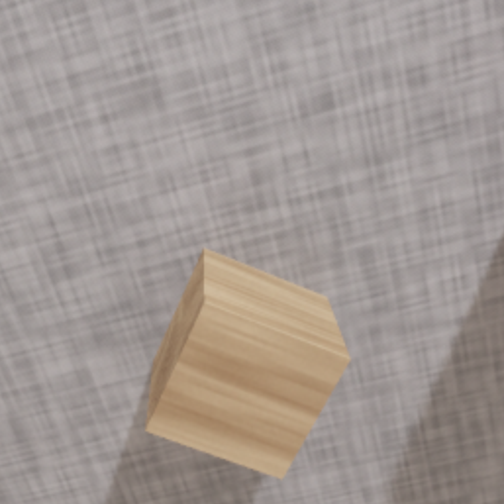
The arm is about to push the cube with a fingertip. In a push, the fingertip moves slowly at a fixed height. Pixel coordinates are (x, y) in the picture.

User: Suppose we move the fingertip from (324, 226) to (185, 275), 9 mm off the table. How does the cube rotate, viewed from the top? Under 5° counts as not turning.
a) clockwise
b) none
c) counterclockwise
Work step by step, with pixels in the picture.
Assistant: In the picture, it goes mostly left.
The center of mass is at (241, 360). Projected to the push's height, it's at (239, 339).
The push's line passes above the center of mass.
Pushing left, above the center of mass, turns it counterclockwise.
Answer: c
